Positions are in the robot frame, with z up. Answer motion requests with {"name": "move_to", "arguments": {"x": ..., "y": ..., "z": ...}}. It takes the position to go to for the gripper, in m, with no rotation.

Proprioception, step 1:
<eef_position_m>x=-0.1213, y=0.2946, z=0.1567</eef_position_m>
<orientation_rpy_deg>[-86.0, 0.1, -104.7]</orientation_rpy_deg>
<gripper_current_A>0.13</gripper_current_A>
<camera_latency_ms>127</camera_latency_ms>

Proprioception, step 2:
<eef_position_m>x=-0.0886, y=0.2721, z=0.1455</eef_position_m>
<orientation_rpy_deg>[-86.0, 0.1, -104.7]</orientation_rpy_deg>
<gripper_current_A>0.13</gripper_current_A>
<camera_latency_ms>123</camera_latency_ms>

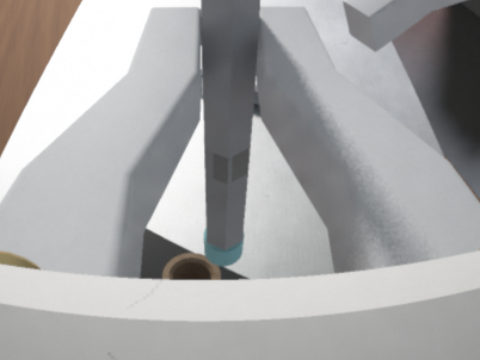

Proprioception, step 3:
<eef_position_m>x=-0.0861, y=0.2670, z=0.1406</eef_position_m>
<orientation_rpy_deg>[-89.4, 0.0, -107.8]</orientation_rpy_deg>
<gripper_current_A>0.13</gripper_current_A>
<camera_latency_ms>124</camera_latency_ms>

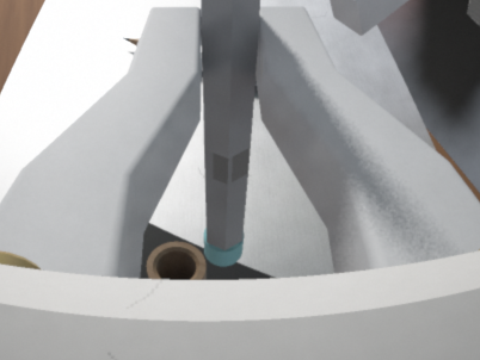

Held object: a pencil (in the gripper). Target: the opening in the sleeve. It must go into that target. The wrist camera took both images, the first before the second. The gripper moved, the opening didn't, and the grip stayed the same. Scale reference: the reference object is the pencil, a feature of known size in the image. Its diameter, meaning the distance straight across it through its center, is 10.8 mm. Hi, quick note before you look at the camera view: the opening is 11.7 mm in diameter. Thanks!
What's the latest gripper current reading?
0.13 A
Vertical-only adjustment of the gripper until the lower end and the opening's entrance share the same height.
{"name": "move_to", "arguments": {"x": -0.0861, "y": 0.2670, "z": 0.1333}}
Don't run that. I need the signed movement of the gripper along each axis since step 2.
x=0.0025, y=-0.0051, z=-0.0049
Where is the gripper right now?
x=-0.0861, y=0.2670, z=0.1406
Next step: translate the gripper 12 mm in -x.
{"name": "move_to", "arguments": {"x": -0.0981, "y": 0.2670, "z": 0.1406}}
